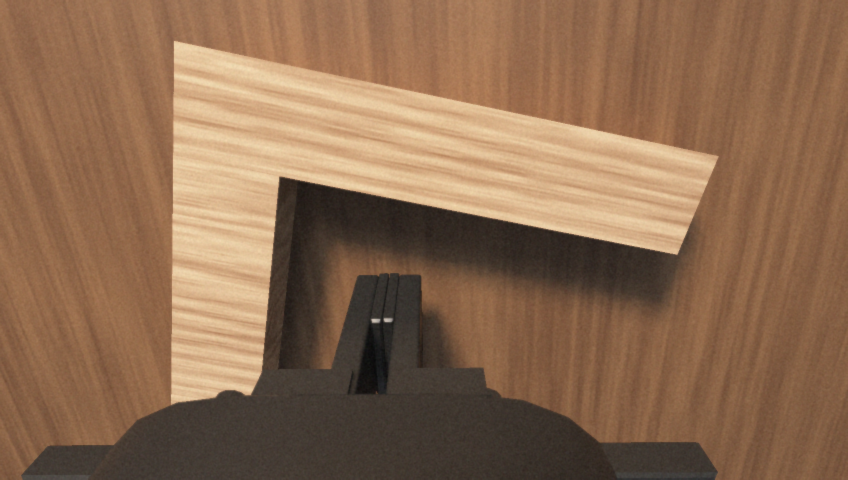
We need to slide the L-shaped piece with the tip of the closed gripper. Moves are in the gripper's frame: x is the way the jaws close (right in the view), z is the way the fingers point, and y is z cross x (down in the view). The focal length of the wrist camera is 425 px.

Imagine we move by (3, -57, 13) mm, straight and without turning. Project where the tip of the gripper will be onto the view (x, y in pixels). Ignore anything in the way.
(394, 62)

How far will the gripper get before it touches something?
About 19 mm
